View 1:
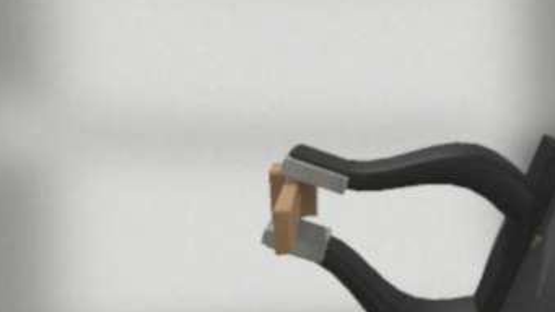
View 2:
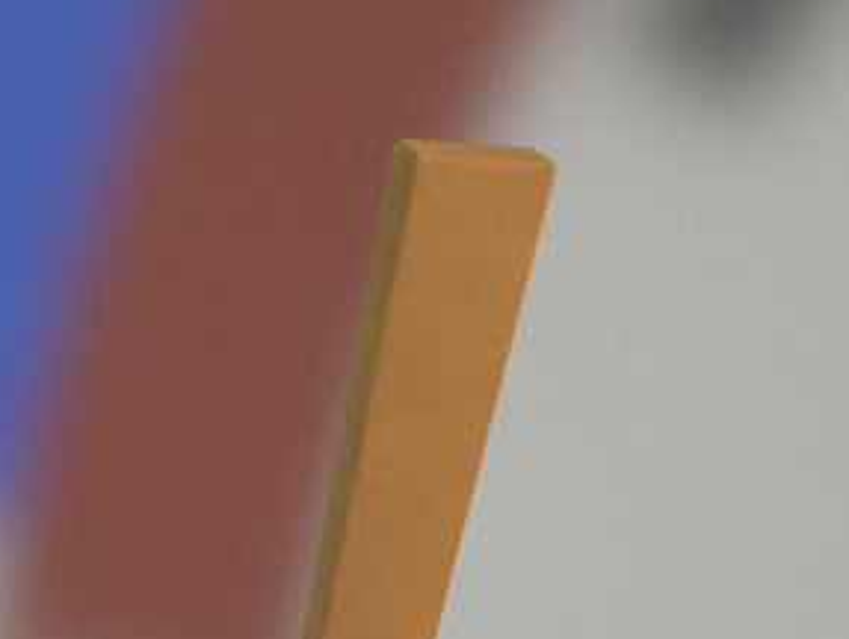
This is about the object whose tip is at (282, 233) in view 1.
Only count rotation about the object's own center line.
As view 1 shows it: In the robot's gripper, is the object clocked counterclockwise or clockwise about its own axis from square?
counterclockwise
